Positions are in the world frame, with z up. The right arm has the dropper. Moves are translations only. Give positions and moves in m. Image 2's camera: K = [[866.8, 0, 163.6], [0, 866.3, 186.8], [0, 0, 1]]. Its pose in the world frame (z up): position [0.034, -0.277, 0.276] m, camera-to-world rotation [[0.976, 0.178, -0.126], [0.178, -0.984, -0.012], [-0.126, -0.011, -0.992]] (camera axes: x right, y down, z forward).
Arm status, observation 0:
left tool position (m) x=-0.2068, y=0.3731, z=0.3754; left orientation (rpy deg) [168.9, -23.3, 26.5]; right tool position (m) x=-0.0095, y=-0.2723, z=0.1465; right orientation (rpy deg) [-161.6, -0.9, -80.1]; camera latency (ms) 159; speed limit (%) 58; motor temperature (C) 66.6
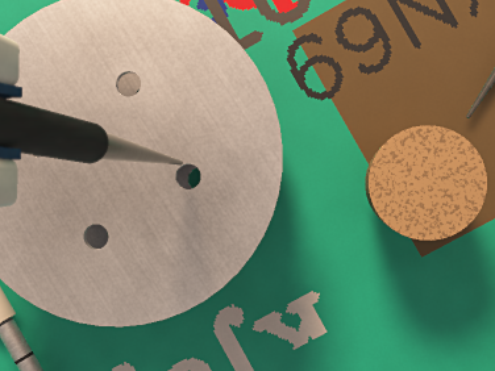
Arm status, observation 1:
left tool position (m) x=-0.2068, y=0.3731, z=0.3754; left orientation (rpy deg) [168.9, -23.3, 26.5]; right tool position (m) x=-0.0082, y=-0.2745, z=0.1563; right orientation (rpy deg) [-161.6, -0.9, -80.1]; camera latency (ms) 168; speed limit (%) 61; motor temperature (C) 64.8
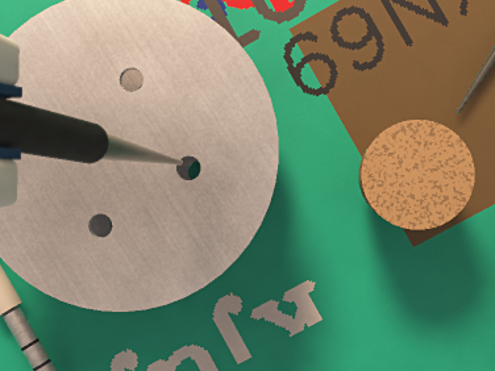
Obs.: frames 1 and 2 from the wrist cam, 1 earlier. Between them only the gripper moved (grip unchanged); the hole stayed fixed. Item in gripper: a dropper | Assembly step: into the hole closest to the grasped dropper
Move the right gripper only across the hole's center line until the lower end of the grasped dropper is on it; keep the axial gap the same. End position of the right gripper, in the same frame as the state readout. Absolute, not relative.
x=-0.0080, y=-0.2752, z=0.1563
